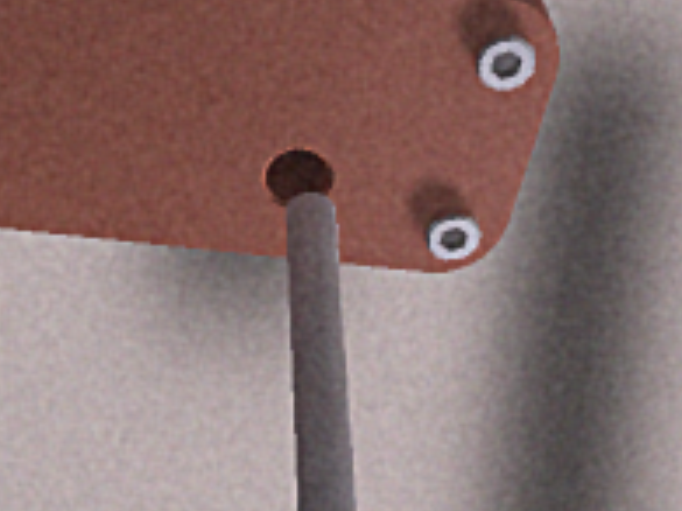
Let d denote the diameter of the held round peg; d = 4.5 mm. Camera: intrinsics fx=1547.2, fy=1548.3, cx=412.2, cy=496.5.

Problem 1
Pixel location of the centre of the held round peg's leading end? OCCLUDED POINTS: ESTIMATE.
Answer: (310, 212)
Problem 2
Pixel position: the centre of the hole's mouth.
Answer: (297, 178)
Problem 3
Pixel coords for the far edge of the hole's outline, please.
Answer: (301, 205)
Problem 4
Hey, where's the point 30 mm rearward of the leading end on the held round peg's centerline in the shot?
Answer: (325, 472)
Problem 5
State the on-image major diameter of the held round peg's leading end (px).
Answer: 50 px
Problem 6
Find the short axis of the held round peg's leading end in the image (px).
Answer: 38 px
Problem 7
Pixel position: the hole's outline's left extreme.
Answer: (265, 183)
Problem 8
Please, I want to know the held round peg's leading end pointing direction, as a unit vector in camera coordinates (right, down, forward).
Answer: [-0.08, -0.78, 0.62]
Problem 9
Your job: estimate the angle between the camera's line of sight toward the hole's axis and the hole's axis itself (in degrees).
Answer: 35°
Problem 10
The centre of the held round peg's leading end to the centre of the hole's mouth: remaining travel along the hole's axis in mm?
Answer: 8.8 mm
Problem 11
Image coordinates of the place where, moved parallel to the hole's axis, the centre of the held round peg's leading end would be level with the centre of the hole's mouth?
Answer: (302, 155)
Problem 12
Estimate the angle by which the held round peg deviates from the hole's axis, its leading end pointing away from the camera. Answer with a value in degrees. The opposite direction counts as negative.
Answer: -5
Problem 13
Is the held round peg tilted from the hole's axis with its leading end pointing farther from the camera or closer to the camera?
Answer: closer
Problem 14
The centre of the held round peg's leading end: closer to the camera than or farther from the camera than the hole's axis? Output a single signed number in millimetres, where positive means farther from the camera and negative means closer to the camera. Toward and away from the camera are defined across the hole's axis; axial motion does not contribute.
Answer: -2.4
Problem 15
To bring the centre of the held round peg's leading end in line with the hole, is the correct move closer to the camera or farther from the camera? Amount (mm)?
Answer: farther, 2.4 mm
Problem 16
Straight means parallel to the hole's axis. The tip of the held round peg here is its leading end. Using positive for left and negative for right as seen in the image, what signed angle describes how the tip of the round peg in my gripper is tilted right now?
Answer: -4°
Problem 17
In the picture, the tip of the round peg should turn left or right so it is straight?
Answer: left
